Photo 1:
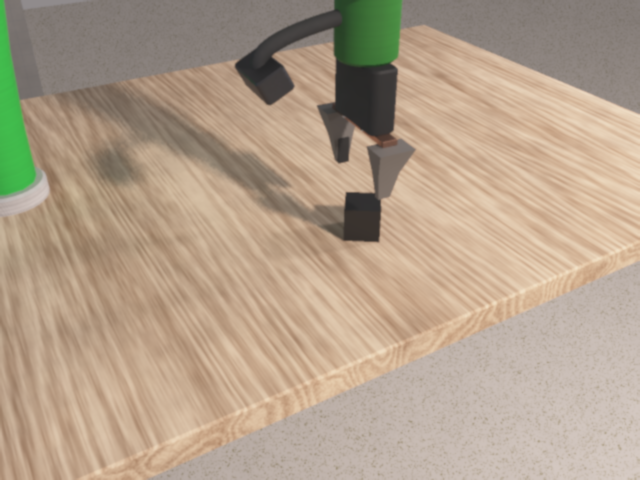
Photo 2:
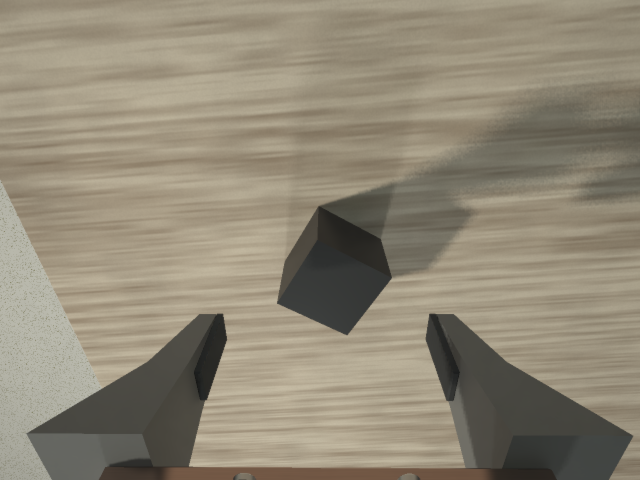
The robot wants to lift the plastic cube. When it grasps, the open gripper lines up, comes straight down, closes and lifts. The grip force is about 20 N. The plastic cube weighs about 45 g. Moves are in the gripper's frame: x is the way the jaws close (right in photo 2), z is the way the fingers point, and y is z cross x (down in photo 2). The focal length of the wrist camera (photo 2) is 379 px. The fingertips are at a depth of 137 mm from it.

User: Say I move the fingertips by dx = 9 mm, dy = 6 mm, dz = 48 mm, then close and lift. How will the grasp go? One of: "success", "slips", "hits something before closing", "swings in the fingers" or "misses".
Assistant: success

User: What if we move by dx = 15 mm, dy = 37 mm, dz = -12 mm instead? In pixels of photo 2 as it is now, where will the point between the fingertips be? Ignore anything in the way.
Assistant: [365, 424]

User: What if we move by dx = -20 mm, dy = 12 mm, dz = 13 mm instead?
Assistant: [276, 328]

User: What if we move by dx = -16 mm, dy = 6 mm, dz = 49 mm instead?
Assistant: [293, 270]

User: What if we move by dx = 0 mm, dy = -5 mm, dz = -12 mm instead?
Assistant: [325, 340]

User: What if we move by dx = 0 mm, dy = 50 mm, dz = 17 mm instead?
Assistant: [326, 387]

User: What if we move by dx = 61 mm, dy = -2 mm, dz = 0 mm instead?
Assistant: [496, 321]
